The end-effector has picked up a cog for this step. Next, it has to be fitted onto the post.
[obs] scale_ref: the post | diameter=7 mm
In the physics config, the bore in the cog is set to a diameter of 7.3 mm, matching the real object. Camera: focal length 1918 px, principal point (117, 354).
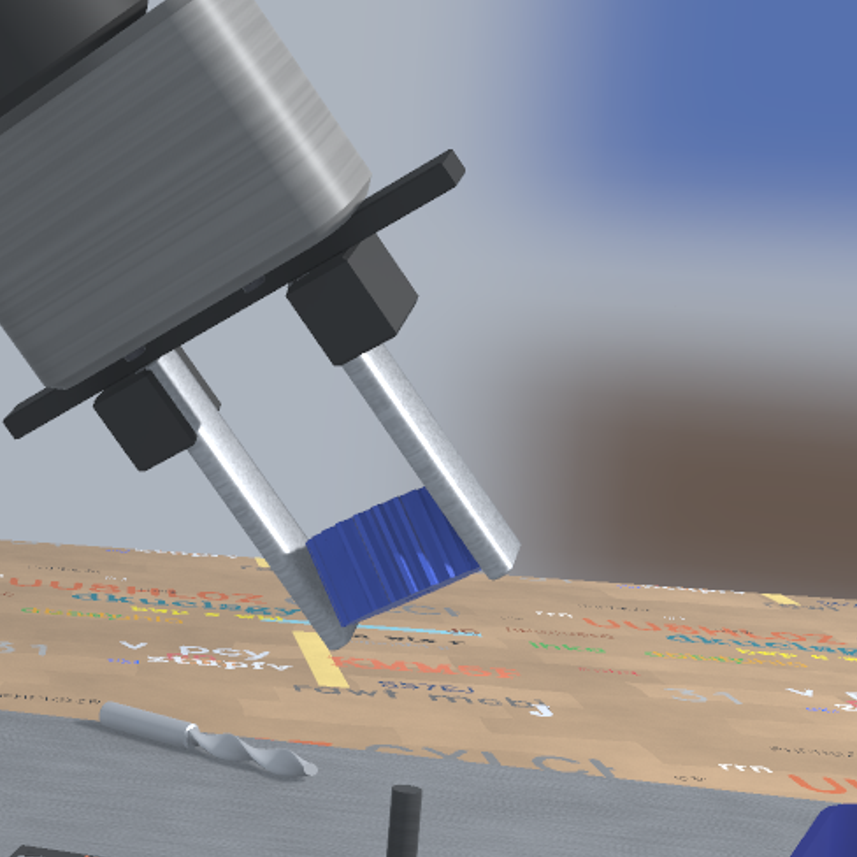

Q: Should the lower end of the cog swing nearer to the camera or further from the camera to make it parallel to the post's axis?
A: further

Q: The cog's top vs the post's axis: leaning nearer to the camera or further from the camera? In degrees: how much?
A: 12 deg further
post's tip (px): (407, 788)
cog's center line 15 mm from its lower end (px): (392, 533)

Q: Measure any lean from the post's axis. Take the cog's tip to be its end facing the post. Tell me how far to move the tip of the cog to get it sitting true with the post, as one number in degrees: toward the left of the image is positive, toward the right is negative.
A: 29°

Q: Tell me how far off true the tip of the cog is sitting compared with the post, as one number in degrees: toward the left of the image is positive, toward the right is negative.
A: -29°
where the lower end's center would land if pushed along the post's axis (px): (403, 791)

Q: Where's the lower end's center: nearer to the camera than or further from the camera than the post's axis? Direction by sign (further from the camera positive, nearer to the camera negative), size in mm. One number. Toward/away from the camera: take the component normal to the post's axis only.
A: -2.2
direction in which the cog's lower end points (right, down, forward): [0.38, 0.90, -0.21]
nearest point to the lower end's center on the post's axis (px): (423, 593)
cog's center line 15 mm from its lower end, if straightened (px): (424, 529)
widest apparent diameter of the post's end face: 31 px
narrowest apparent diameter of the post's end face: 8 px
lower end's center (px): (419, 594)
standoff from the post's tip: 45.3 mm
